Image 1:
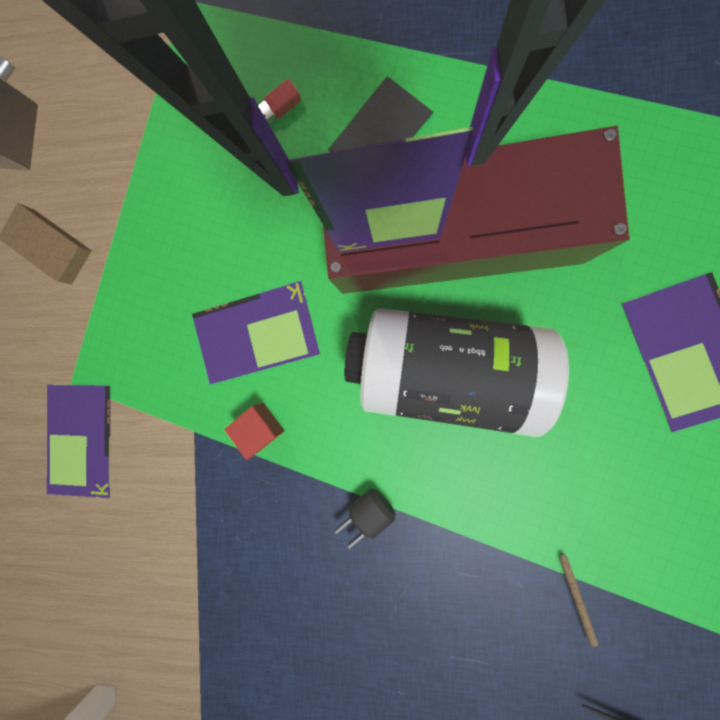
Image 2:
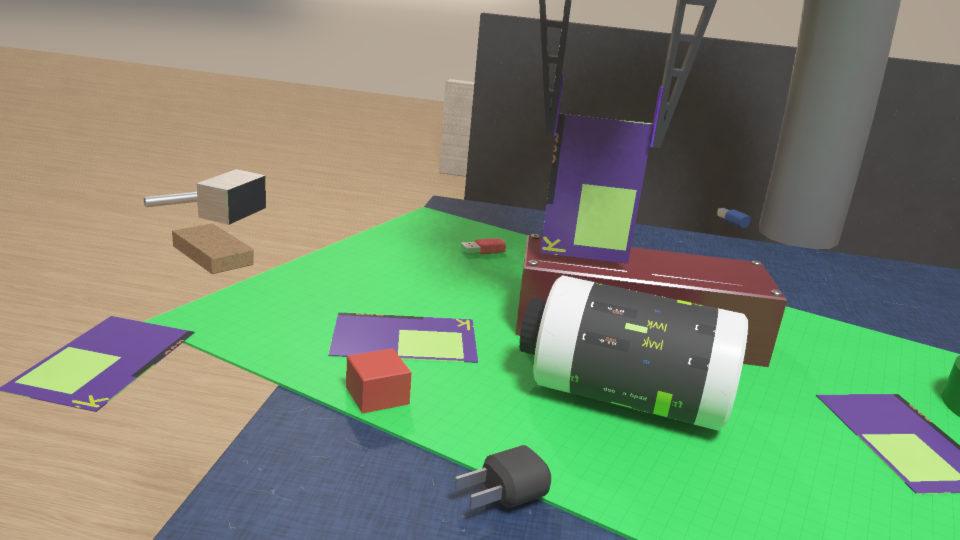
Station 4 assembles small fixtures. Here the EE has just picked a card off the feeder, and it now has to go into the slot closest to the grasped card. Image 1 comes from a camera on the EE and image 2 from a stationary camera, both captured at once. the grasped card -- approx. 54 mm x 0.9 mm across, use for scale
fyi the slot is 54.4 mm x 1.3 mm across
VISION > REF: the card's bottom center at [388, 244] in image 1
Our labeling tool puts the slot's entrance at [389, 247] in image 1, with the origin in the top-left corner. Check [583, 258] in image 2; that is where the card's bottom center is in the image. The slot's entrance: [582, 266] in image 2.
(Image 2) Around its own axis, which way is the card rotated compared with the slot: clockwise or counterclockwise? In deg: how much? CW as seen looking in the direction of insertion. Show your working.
Across its bottom, its midline runs from [542, 253] to [625, 263]
Matched to the slot, that would run from [542, 253] to [625, 263]
So it's rolled about 0°
Answer: 0°
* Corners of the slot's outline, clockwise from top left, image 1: [342, 253], [437, 240], [437, 242], [342, 255]
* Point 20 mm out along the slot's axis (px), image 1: [387, 234]
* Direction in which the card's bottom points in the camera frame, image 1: [0.13, 0.00, 0.99]
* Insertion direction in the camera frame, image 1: [0.12, 0.00, 0.99]
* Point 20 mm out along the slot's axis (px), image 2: [587, 235]
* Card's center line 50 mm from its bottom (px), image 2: [596, 179]
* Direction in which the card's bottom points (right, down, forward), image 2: [-0.09, 0.92, 0.39]
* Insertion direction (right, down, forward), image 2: [-0.09, 0.92, 0.39]
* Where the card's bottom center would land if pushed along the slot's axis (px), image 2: [582, 266]
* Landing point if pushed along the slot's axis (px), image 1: [389, 247]
